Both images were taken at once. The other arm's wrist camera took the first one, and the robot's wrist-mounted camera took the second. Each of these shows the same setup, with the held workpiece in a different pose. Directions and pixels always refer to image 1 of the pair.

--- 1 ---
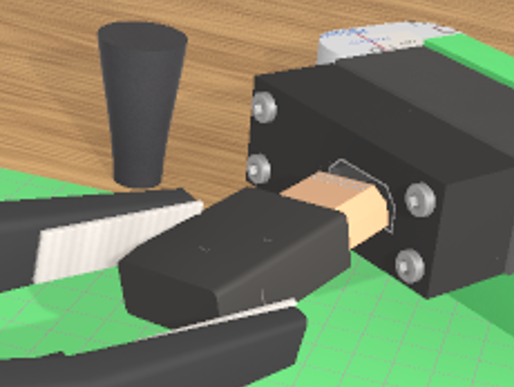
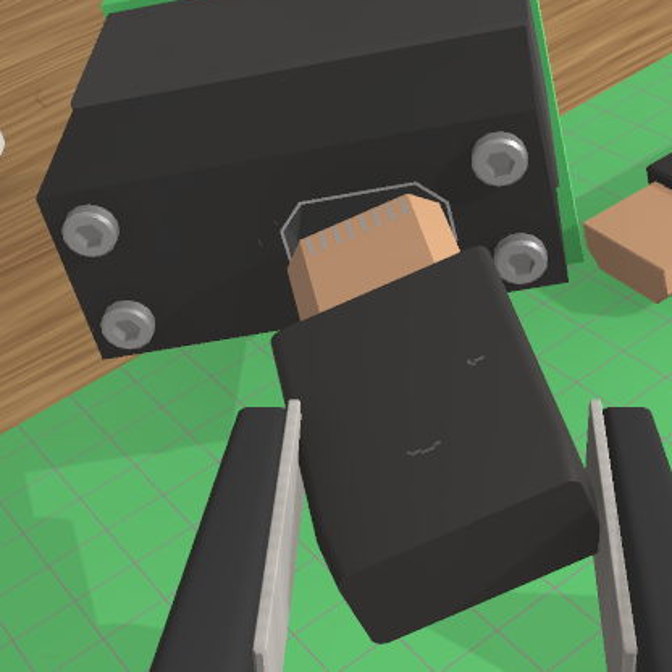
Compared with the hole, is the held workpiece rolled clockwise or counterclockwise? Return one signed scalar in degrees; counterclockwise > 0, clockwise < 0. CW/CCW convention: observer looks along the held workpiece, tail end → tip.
8
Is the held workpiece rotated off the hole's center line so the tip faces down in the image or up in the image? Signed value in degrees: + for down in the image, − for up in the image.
-12
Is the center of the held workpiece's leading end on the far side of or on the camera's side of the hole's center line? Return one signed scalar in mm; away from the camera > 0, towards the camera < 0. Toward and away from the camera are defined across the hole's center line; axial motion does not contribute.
0.1
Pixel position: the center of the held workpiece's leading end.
(348, 195)
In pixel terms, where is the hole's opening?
(360, 192)
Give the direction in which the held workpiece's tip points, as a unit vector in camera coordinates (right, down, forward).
[0.59, -0.44, 0.68]

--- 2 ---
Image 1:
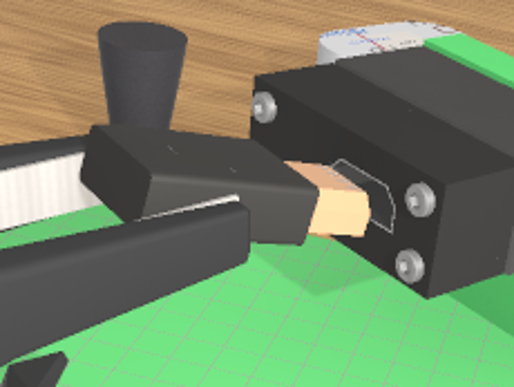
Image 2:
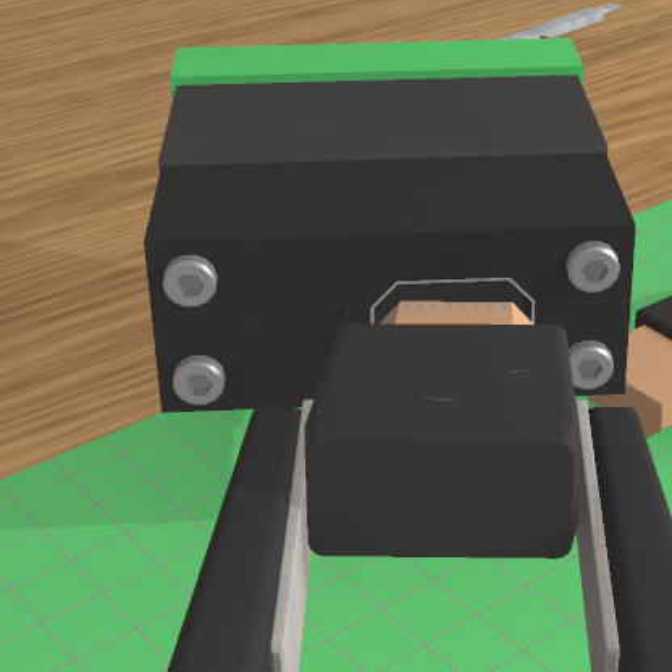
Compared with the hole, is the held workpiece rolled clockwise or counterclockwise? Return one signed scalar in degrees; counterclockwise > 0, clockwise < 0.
0
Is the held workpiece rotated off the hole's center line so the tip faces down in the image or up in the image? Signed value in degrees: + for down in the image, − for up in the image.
15
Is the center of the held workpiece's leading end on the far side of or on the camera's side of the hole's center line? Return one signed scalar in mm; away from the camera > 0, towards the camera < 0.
0.1
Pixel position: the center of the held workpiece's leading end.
(342, 197)
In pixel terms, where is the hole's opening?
(360, 192)
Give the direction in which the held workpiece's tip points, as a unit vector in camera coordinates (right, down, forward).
[0.75, 0.00, 0.66]

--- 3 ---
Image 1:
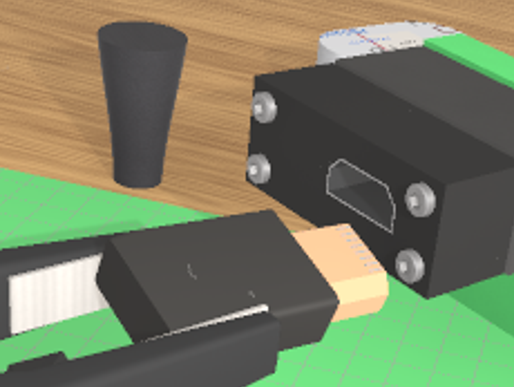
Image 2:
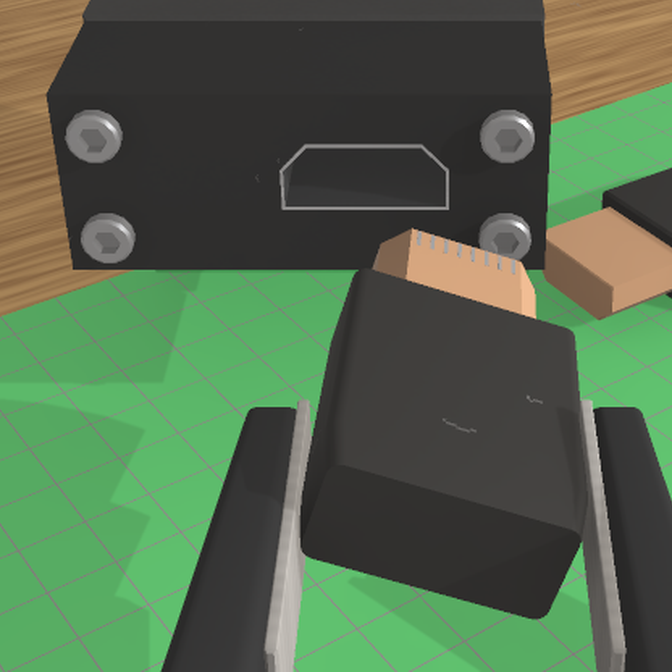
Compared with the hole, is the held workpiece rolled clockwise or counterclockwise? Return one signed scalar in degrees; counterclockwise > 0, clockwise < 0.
-18
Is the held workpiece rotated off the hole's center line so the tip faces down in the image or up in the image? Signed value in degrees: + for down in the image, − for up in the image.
4
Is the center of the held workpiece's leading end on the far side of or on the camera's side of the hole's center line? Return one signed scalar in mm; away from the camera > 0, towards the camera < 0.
-4.8
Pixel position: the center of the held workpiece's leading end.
(360, 261)
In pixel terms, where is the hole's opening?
(360, 192)
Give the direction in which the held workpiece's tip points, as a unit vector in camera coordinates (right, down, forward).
[0.75, -0.19, 0.63]

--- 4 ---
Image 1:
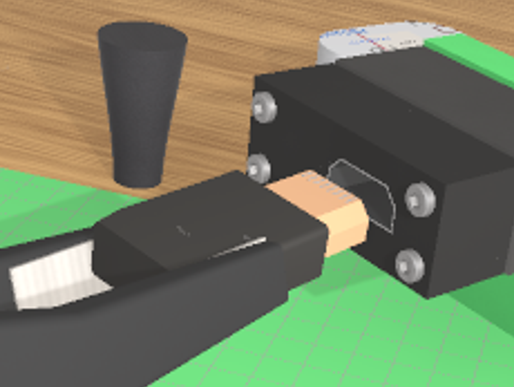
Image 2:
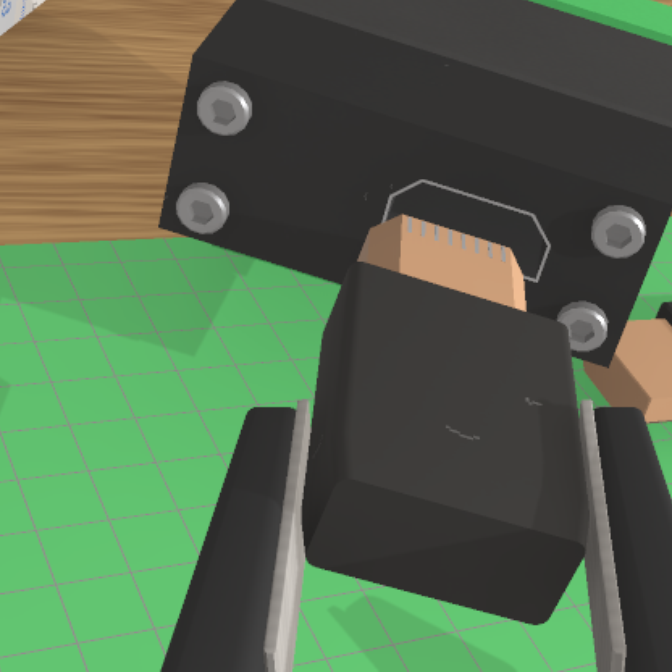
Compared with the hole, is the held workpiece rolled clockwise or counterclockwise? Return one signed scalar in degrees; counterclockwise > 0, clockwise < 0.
-5
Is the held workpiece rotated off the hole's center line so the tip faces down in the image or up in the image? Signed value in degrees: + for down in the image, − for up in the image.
-5
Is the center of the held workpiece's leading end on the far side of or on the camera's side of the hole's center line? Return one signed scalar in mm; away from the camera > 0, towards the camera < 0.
2.4
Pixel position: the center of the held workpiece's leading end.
(332, 201)
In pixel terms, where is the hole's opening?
(360, 192)
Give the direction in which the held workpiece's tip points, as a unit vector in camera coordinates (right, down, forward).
[0.63, -0.33, 0.70]

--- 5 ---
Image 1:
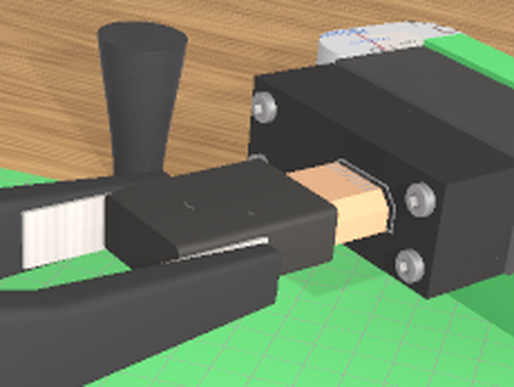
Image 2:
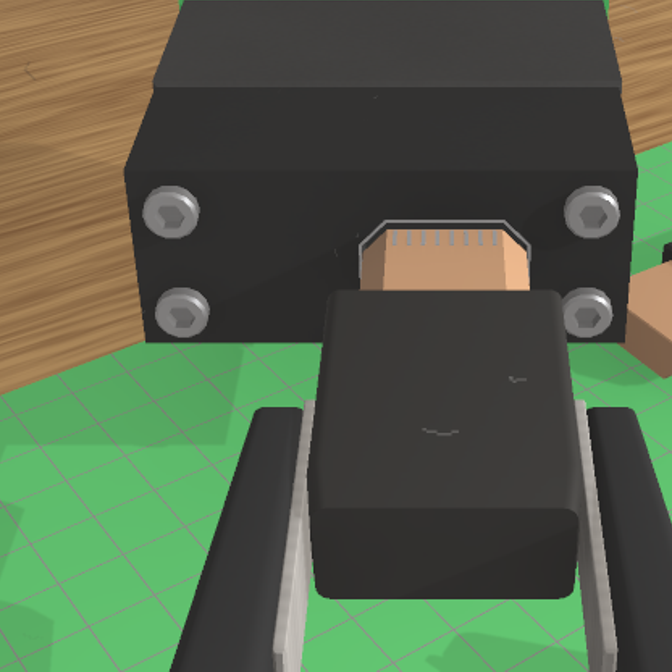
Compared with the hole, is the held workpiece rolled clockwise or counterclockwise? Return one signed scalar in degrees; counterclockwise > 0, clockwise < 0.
0
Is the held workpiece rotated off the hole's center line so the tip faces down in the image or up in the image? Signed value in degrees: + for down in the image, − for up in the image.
0
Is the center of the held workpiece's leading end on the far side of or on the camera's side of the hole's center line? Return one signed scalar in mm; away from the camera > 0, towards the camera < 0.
0.0
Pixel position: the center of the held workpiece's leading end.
(356, 193)
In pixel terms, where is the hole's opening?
(360, 192)
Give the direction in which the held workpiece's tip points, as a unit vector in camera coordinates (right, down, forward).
[0.74, -0.26, 0.63]

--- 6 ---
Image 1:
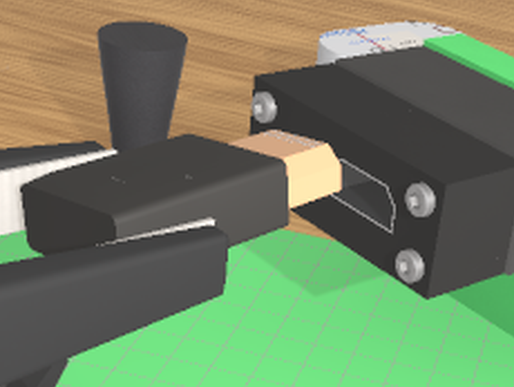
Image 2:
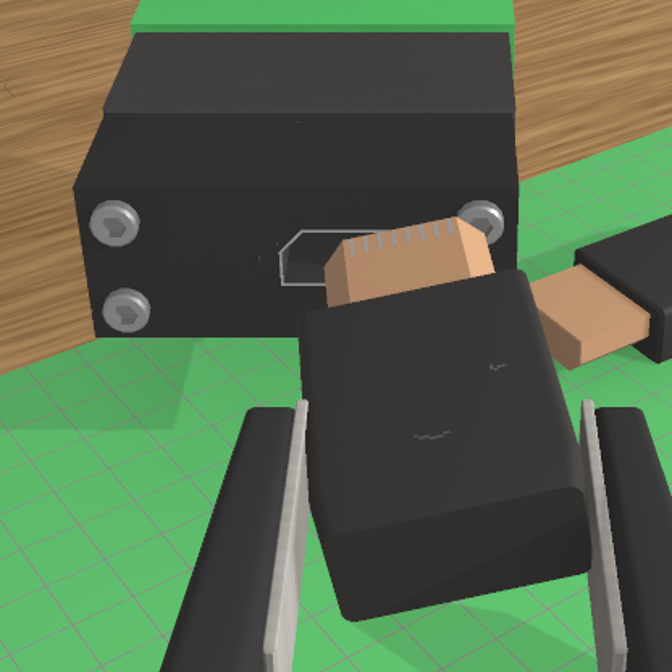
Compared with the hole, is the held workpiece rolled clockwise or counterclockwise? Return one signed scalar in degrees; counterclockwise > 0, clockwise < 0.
10
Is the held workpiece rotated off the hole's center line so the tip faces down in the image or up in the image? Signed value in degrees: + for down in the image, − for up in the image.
-4
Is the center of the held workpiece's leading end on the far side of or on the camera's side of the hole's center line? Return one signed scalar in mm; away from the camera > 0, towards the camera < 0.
-15.3
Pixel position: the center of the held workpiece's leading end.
(301, 157)
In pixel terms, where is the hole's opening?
(360, 192)
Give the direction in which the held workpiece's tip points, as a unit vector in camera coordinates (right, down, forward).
[0.65, -0.32, 0.69]
